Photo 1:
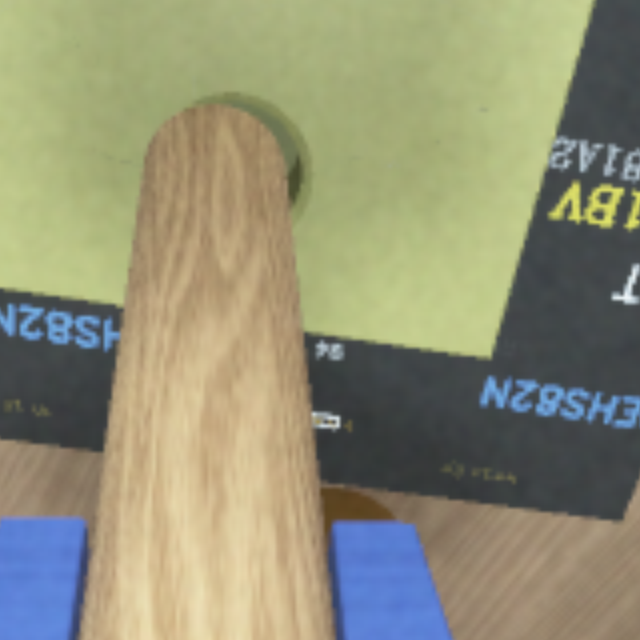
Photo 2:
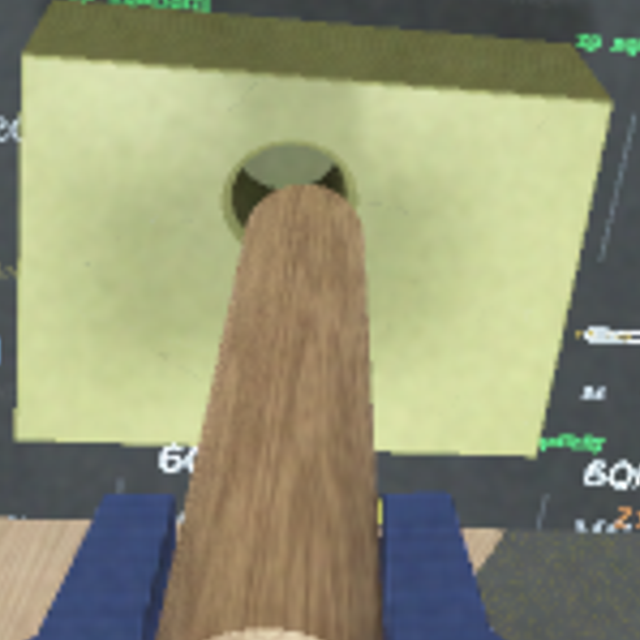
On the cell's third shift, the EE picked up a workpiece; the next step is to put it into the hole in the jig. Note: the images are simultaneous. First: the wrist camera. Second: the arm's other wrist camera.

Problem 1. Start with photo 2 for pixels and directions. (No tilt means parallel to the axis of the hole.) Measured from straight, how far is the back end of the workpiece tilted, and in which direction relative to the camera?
8°, toward the camera

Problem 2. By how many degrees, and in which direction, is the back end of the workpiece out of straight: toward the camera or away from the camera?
8°, toward the camera

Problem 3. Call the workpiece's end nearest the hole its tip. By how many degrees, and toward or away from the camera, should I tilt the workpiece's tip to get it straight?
8 degrees, toward the camera.

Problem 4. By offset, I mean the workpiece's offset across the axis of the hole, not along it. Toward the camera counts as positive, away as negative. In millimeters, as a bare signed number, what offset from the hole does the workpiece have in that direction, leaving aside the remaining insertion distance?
-3.1

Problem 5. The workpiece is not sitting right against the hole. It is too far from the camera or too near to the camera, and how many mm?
Too far from the camera, by 3.1 mm.

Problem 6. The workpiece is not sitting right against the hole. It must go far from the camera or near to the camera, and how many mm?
Near to the camera, by 3.1 mm.

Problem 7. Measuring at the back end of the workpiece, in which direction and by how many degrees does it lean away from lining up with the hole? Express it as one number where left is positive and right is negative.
+3°

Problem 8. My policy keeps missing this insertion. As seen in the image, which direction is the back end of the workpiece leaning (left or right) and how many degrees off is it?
Left, 3 degrees

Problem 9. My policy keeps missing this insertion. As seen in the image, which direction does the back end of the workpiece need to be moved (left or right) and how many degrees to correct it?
Right, 3 degrees

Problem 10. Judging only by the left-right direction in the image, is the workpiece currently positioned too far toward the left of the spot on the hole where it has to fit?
No

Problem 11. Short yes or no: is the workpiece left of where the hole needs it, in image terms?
No
